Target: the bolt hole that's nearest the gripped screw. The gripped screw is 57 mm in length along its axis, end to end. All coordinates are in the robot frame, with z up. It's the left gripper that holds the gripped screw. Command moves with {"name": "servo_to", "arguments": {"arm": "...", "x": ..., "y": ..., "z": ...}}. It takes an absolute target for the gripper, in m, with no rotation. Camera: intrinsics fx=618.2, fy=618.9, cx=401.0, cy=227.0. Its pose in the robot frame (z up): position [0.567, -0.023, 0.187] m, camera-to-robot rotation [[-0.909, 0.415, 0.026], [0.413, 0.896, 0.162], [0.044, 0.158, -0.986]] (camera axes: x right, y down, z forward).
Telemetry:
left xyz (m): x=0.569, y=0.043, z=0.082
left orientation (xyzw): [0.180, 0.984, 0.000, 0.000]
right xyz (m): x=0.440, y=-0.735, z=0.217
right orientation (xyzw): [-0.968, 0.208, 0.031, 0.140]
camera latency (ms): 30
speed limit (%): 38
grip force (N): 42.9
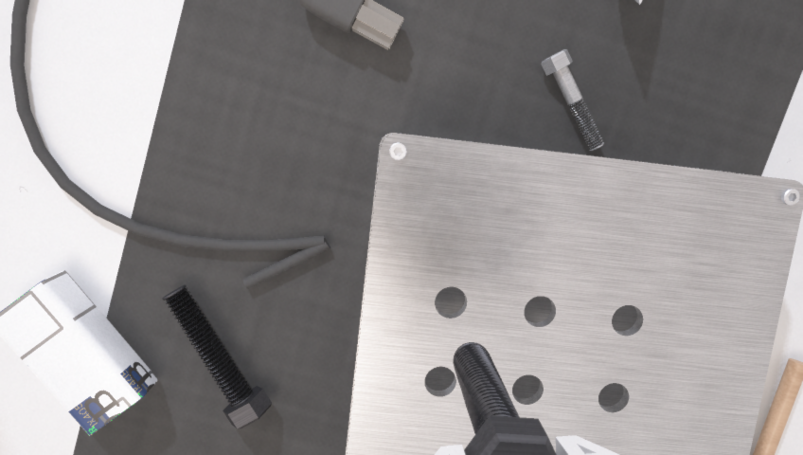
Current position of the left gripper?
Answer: x=0.569, y=0.043, z=0.082
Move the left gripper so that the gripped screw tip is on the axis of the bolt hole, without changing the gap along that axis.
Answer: {"name": "servo_to", "arguments": {"arm": "left", "x": 0.568, "y": 0.040, "z": 0.082}}
